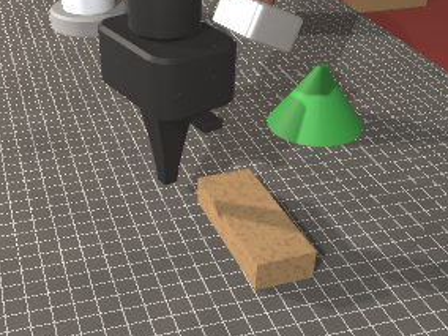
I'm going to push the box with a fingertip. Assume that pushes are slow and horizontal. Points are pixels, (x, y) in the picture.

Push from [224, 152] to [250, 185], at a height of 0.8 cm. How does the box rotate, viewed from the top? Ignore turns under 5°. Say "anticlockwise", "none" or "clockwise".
none
